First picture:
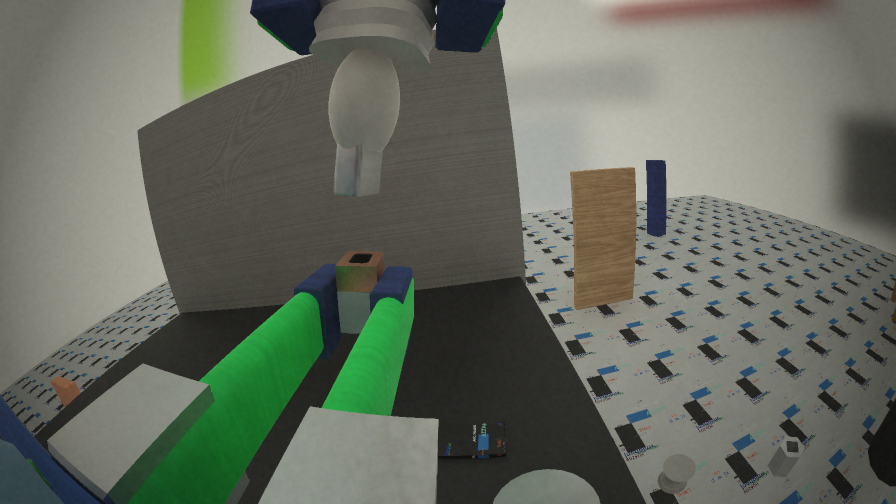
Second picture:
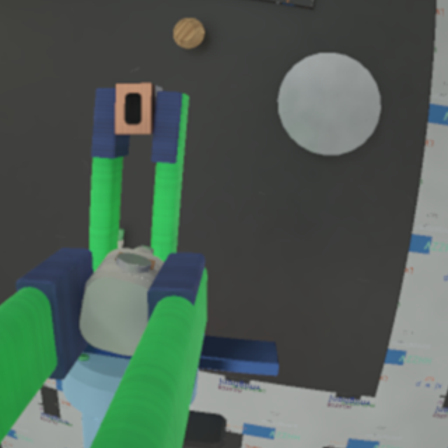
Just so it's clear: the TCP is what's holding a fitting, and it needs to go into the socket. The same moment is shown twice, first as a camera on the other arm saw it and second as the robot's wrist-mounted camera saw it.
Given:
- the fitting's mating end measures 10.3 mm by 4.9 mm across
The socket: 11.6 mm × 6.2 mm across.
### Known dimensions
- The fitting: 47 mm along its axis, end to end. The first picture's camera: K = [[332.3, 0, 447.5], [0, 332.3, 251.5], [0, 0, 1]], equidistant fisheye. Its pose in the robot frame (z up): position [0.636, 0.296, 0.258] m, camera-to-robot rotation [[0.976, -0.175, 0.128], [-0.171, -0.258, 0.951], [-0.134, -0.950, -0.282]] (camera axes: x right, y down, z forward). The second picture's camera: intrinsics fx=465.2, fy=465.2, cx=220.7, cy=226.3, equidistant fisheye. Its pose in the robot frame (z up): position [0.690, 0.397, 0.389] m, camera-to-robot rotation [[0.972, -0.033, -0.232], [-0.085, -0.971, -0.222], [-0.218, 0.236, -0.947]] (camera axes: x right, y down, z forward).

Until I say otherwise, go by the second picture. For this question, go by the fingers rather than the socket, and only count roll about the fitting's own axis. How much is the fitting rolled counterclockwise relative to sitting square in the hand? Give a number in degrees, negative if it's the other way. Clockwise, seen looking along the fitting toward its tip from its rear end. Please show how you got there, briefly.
Across its tip, its midline runs from (137,259) to (151,262)
Square in the fingers, that would run from (137,260) to (151,260)
So it's rolled about 14° clockwise
=> -14
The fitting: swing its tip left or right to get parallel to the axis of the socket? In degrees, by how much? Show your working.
Tip at (144,260)
30 mm back along its center line: (129,292)
If it were straight, that would be at (121,293)
The difference has a component of 7.8 px right
At about 3.58 px/mm, that's 7.8 / 3.58 = 2.2 mm
Its rear end leans asin(2.2 / 30) = 4° that way, so its tip points left
=> right, 4 degrees
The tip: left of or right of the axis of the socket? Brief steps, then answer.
Tip at (144,260), socket at (133,108)
Gap along the axis ≈ 25.7 mm
Pushed straight in, it lands at (158,241)
Its miss has a component of 22.0 px right
Scale that way ≈ 2.61 px/mm
Offset = 22.0 / 2.61 = 8.4 mm
=> right
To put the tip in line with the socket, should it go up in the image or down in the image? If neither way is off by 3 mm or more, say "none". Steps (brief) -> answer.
Tip at (144,260), socket at (133,108)
Gap along the axis ≈ 25.7 mm
Pushed straight in, it lands at (158,241)
Its miss has a component of 133.5 px down in the image
Scale that way ≈ 2.66 px/mm
Offset = 133.5 / 2.66 = 50.2 mm
=> up
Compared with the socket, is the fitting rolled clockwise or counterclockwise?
clockwise
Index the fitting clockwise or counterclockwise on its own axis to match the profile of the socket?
counterclockwise
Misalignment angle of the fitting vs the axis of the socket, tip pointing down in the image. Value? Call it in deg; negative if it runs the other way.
0
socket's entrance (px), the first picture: (361,258)
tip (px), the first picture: (357,193)
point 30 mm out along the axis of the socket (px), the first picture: (359,168)
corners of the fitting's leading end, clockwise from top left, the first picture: (332,194), (357,191), (379,193), (357,197)
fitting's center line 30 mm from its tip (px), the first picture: (376,30)
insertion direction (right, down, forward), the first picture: [-0.03, 0.97, 0.25]
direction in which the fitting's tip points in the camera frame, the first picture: [-0.11, 0.96, 0.24]
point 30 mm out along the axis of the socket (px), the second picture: (110,106)
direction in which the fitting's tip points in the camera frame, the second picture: [-0.02, -0.22, 0.98]
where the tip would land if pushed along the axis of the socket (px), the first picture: (362,327)
